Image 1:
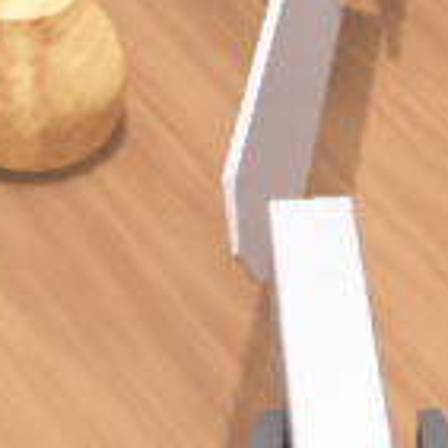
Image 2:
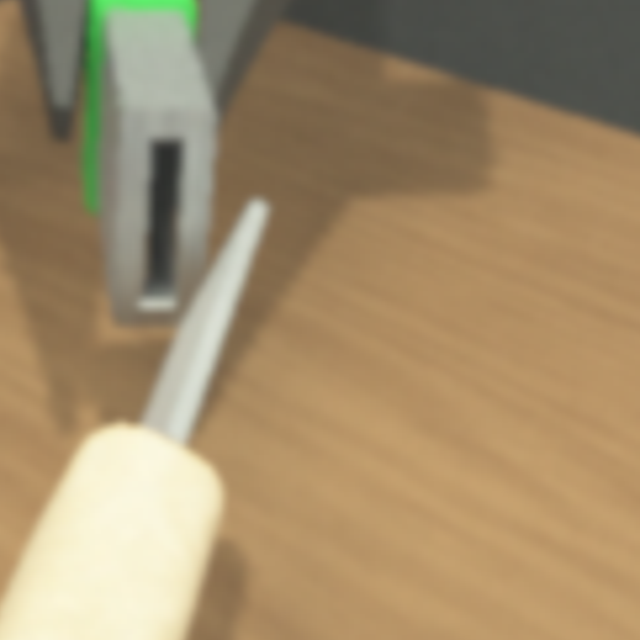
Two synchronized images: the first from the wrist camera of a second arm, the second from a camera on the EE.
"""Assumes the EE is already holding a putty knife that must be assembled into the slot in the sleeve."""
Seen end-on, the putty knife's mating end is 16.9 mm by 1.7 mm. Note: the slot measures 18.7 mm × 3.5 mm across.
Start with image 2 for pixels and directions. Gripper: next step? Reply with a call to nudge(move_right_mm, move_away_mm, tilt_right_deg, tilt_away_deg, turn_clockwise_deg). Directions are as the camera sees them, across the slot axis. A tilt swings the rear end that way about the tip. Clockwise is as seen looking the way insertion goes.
nudge(-7.2, -3.6, 13, 4, -24)
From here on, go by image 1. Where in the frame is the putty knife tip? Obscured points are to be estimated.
(246, 269)
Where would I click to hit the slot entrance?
(309, 270)
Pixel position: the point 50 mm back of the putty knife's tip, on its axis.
(304, 24)
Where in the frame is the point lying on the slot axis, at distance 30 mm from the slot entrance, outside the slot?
(289, 110)
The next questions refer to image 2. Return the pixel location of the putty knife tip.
(233, 242)
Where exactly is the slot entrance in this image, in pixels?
(162, 223)
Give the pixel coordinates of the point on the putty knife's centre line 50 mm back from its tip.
(158, 440)
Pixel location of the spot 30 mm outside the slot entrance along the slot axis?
(185, 334)
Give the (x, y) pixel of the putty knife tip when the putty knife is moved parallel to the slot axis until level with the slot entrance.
(231, 235)
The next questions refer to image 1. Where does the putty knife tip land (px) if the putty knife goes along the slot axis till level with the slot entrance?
(247, 281)
